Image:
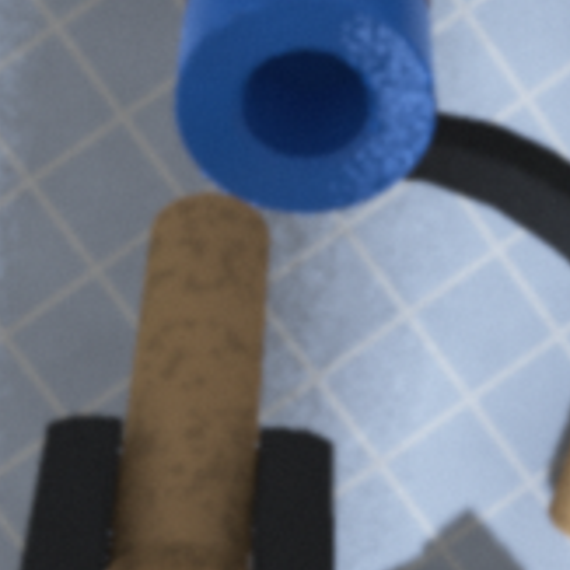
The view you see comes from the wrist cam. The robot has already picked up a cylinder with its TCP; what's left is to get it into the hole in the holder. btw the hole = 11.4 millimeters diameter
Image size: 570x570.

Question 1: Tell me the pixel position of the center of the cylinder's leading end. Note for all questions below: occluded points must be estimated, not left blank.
[210, 230]

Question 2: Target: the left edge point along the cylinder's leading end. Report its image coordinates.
[161, 227]

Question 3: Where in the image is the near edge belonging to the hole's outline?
[309, 55]

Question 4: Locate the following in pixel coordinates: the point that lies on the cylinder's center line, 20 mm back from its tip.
[193, 414]

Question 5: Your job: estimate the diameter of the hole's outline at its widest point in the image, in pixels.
130

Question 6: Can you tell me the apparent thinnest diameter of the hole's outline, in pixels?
108

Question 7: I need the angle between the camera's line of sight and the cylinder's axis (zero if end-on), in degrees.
44

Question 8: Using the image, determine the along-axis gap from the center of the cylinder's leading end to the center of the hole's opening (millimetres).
8

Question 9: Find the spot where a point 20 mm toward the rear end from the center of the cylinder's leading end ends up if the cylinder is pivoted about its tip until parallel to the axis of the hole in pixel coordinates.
[195, 393]

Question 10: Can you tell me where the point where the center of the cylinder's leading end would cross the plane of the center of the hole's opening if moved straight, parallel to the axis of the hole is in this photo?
[215, 176]

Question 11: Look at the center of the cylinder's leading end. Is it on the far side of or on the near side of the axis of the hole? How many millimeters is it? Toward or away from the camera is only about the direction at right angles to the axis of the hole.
7 mm to the far side

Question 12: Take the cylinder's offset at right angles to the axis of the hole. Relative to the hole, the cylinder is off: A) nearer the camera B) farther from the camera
B

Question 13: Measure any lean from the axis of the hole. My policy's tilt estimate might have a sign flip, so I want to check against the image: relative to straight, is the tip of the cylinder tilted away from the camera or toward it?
The tip is tilted toward the camera.

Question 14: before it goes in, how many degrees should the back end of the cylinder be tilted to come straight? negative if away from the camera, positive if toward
+6°
